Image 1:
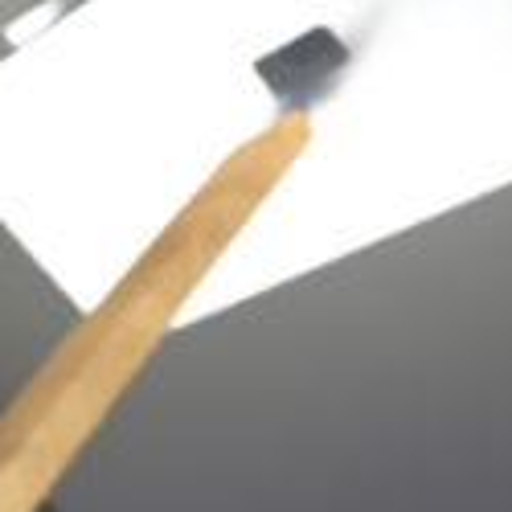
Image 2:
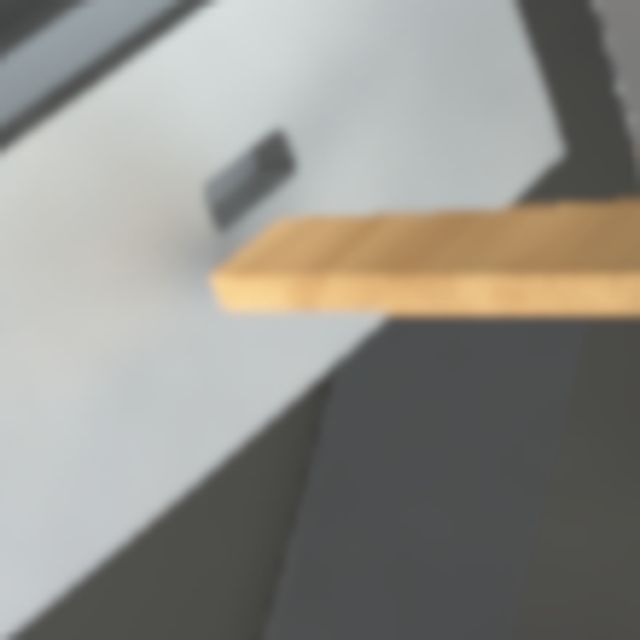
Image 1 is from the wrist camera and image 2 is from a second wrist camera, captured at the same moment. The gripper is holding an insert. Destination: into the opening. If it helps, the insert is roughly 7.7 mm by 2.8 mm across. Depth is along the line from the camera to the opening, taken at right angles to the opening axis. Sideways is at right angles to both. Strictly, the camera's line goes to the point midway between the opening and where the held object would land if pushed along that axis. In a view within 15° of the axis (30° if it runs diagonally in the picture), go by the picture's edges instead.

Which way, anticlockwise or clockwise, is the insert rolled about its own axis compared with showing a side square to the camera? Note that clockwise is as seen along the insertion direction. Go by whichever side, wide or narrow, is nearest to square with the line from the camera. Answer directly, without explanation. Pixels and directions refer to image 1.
Clockwise
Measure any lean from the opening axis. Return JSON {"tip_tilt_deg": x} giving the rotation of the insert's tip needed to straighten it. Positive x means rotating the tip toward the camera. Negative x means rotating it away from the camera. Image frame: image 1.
{"tip_tilt_deg": 2}
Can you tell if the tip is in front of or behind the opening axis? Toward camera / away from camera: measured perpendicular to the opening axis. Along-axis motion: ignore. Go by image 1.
Behind
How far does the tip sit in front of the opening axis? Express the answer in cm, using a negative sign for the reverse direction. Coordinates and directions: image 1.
-0.54
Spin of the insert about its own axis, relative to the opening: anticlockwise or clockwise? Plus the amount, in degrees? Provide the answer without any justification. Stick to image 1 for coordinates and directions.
0°
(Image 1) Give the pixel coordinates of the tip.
(275, 141)
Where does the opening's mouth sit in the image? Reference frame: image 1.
(298, 61)
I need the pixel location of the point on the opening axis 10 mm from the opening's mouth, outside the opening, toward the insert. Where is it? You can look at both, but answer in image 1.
(245, 138)
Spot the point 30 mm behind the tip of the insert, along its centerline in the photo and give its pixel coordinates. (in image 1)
(70, 391)
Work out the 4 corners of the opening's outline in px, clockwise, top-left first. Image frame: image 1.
(243, 62), (323, 17), (355, 59), (274, 102)
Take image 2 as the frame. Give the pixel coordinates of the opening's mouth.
(250, 179)
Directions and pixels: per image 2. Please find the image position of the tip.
(255, 263)
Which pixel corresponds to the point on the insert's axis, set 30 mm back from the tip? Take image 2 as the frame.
(590, 257)
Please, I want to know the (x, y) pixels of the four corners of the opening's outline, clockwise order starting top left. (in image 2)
(198, 187), (281, 122), (300, 170), (218, 237)
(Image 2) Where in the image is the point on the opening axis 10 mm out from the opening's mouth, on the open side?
(352, 186)
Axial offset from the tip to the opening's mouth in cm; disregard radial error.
0.28 cm
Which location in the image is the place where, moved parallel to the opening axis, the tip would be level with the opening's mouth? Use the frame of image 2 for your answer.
(227, 259)
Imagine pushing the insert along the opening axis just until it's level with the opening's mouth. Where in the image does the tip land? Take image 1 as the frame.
(289, 119)
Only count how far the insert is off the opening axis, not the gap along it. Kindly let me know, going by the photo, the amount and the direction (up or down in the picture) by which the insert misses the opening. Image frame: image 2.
Down, 5.6 mm
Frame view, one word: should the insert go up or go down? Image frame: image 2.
up
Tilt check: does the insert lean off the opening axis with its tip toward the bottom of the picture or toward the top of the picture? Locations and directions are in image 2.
Down
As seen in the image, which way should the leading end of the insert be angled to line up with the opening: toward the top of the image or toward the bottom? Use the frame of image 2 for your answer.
top
